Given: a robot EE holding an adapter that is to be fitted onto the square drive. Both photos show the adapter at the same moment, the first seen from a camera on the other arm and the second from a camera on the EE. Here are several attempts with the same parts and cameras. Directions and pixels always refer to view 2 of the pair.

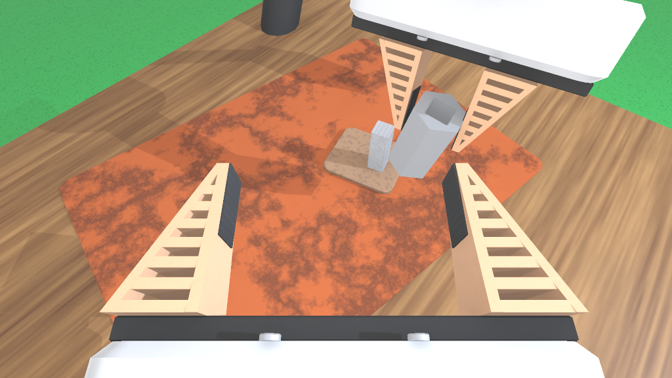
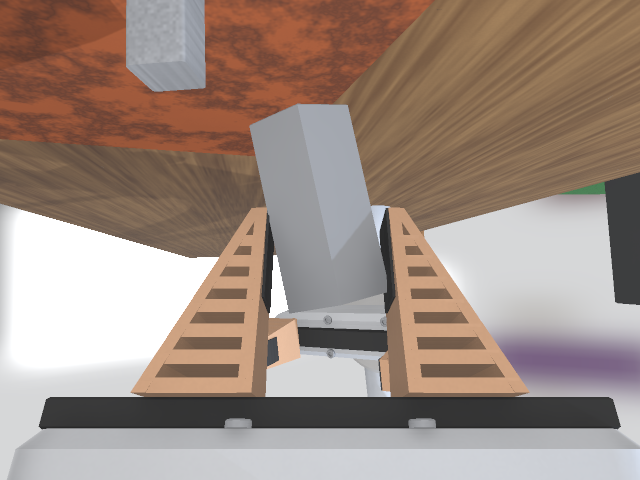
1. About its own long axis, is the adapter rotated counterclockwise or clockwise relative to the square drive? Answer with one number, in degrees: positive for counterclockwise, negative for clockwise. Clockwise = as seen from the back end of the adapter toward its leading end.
-5

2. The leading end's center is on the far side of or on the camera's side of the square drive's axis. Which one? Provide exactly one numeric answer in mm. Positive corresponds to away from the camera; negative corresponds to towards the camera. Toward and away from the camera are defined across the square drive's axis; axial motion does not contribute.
14.0

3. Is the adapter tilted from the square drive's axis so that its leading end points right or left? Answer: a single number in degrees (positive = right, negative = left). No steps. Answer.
-10

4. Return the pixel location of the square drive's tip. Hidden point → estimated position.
(168, 77)

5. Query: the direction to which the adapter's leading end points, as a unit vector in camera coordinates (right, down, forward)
[-0.21, -0.97, 0.06]

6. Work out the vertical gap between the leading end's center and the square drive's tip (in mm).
4.4 mm

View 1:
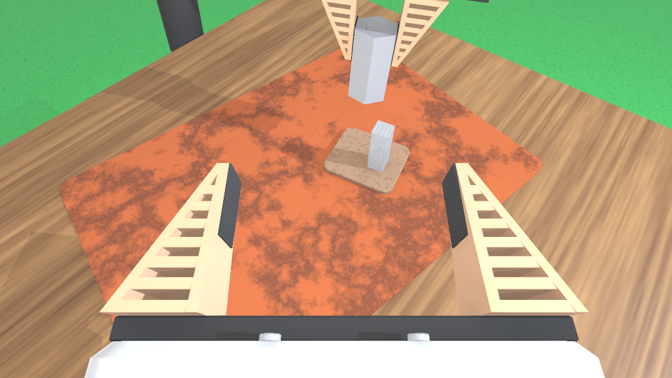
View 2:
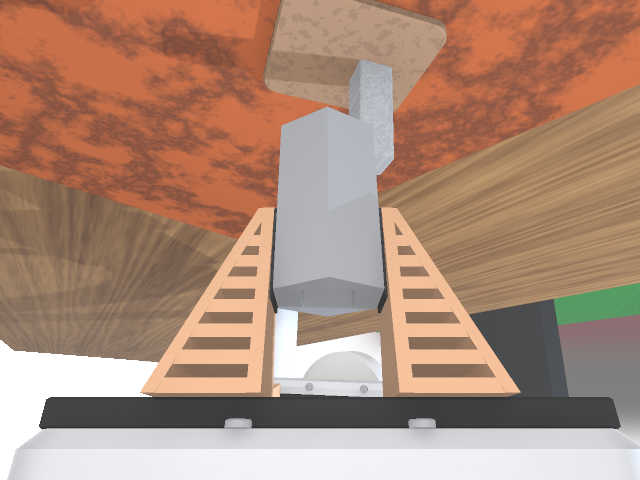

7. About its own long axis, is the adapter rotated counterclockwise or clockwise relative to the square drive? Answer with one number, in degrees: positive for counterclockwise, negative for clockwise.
16

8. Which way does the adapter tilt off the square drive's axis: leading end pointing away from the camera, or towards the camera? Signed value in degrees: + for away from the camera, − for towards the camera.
6

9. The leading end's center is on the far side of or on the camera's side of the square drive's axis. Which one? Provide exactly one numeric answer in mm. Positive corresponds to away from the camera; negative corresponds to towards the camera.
-25.5

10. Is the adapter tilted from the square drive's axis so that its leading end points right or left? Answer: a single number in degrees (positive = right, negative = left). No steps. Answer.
-3

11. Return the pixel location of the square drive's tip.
(370, 163)

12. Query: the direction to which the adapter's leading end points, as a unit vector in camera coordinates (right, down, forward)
[0.00, -0.89, 0.45]

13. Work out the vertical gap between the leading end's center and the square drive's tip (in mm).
8.5 mm

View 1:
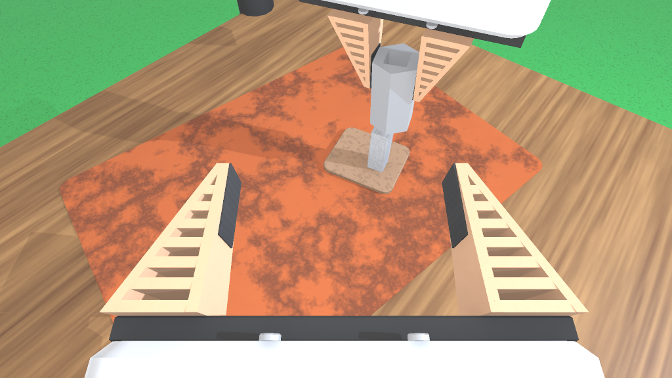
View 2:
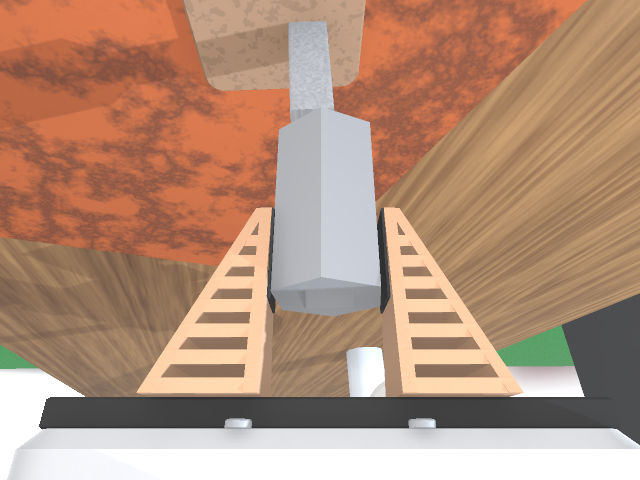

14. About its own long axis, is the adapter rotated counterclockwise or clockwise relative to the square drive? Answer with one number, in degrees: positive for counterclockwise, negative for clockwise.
7

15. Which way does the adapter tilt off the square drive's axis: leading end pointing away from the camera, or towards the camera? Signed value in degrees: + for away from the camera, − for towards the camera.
-1

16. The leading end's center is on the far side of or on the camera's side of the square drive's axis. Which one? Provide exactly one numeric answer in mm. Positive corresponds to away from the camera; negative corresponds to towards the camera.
-1.8

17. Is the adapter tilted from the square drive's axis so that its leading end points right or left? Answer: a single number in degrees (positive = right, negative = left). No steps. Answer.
3

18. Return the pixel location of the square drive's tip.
(312, 124)

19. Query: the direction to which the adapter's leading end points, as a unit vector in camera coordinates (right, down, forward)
[0.00, -0.89, 0.45]

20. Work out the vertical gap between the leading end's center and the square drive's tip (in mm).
8.5 mm

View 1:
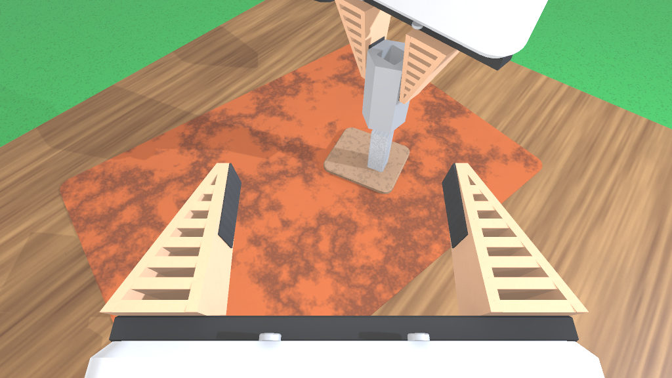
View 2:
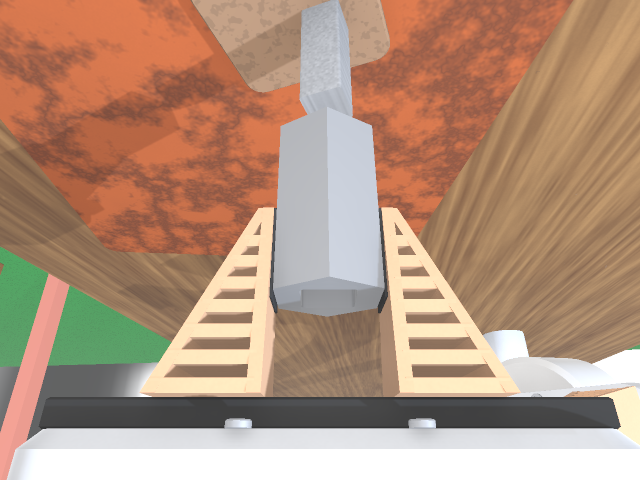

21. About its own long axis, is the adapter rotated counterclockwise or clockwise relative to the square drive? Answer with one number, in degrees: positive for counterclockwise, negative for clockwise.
-20

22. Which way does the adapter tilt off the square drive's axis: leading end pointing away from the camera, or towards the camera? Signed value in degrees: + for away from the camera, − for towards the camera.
0

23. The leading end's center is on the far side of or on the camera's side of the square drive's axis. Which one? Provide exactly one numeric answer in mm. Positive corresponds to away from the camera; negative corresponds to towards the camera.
1.6

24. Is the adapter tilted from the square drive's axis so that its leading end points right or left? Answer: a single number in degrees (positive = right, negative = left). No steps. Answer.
0

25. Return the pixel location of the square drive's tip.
(326, 107)

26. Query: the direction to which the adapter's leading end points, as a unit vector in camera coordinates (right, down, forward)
[0.00, -0.89, 0.45]

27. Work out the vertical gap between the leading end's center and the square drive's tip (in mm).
11.6 mm
